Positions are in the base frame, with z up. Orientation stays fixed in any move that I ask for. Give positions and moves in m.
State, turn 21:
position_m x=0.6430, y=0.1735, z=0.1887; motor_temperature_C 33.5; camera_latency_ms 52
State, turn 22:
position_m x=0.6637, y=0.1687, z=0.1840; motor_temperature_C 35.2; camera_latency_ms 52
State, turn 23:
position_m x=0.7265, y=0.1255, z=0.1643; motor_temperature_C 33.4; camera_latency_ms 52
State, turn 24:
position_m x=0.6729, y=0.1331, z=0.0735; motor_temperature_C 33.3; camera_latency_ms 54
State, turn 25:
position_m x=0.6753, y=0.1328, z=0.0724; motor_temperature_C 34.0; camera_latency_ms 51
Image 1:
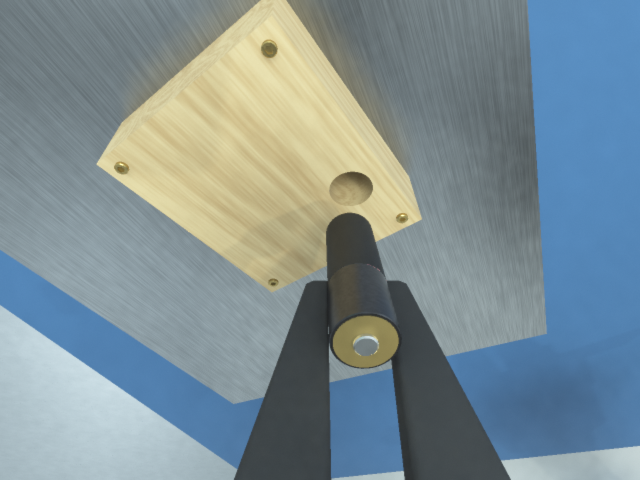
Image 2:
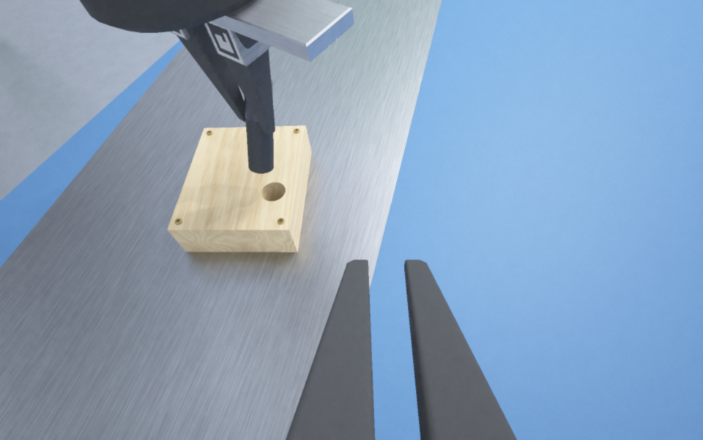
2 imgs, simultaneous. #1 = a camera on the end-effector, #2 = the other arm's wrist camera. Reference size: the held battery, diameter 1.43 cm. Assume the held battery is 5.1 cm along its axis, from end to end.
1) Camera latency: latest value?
51 ms
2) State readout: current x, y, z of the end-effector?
x=0.6753, y=0.1328, z=0.0724
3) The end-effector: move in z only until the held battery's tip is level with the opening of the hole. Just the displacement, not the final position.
x=0.0000, y=0.0000, z=-0.0210
